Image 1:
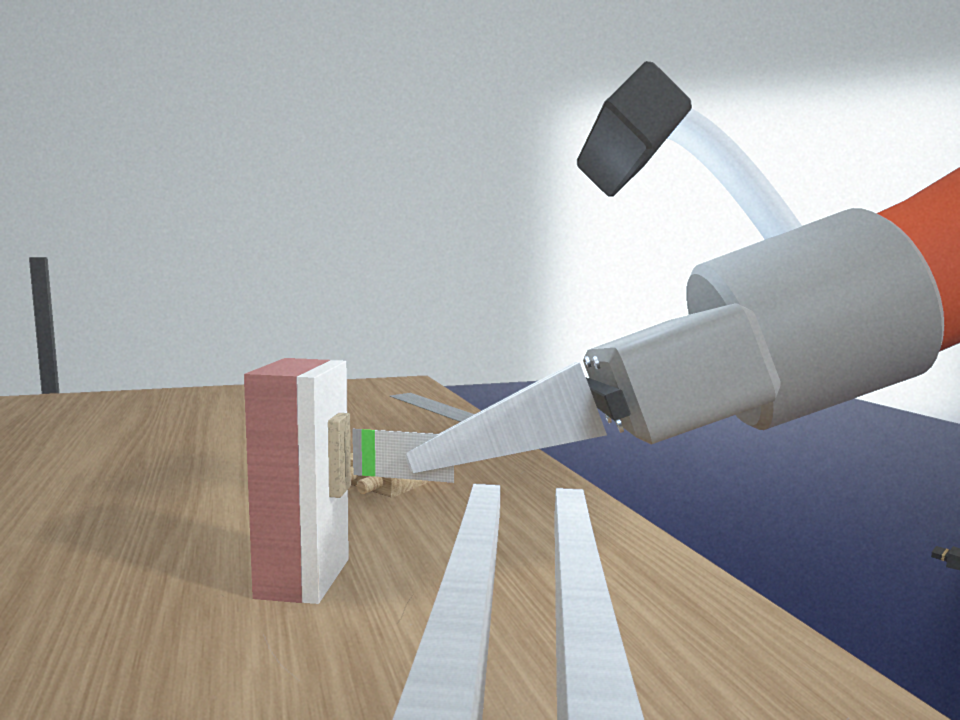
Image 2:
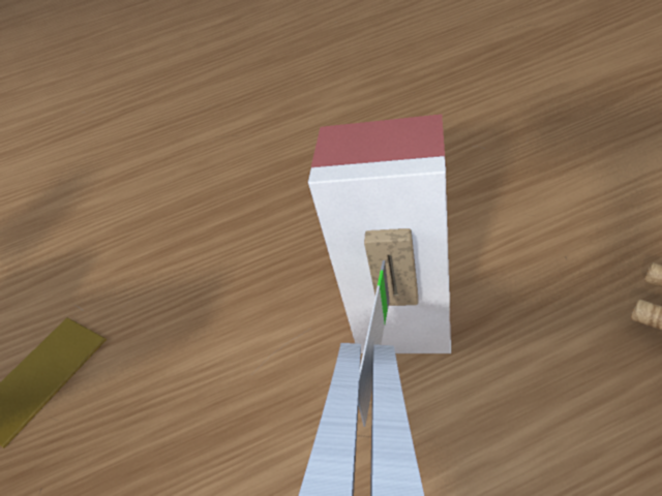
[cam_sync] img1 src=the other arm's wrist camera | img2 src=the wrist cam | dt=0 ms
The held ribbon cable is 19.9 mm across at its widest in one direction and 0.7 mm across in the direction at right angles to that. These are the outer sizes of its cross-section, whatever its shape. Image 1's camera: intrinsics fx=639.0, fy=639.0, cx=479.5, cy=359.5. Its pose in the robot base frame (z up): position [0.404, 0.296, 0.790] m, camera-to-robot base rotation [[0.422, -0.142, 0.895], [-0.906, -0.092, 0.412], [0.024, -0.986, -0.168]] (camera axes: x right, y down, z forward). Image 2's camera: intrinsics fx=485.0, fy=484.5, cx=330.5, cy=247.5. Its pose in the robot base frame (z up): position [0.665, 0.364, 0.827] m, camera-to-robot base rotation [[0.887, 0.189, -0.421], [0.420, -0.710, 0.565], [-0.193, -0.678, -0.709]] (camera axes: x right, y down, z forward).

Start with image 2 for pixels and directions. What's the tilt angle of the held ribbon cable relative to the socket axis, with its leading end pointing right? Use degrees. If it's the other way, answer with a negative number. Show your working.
Leading end at (386, 281)
30 mm back along its center line: (369, 363)
If it were straight, that would be at (382, 365)
The difference has a component of 12.4 px left
At about 3.6 px/mm, that's 12.4 / 3.6 = 3.4 mm
Its rear end leans asin(3.4 / 30) = 7° that way, so its leading end points right
Final answer: +7
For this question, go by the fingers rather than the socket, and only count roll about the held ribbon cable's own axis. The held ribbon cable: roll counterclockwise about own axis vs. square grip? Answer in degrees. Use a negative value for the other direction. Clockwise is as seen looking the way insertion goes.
+7
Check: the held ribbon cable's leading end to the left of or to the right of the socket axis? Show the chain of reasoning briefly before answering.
Leading end at (386, 281), socket at (392, 276)
Gap along the axis ≈ 4.0 mm
Pushed straight in, it lands at (386, 272)
Its miss has a component of 6.0 px left
Scale that way ≈ 3.08 px/mm
Offset = 6.0 / 3.08 = 1.9 mm
Final answer: left
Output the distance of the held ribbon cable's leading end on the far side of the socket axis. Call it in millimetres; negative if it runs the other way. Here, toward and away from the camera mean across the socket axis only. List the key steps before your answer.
Image 2: leading end at (386, 281), socket at (392, 276)
Image 1: leading end at (353, 451), socket at (345, 455)
Let g be the gap along the axis, d the offset away from image 2's camera, and s the offset to the right in image 2
s ≈ -2.0 mm
In image 2 it looks 1.8 mm out along the axis: 0.77 g + 0.64 d + 0.01 s = 1.8
In image 1 it looks -1.5 mm across the axis (down is positive): 0.98 d - 0.2 s = -1.5
Solving: g = 4.0 mm, d = -1.9 mm
Final answer: -1.9
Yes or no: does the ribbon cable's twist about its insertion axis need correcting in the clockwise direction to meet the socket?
No
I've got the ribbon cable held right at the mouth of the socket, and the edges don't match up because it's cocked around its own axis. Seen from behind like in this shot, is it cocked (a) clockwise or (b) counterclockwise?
a
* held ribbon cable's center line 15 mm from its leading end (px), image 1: (386, 454)
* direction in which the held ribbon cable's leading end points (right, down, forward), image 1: [-0.97, -0.04, 0.22]
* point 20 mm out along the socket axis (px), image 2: (390, 327)
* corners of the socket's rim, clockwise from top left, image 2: (387, 255), (391, 255), (397, 295), (393, 295)
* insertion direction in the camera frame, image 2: [0.11, -0.73, 0.67]
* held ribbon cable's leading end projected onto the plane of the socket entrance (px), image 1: (344, 451)
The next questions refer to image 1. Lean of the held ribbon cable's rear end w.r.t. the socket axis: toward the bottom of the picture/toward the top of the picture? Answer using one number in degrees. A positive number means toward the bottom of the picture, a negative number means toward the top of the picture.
+1
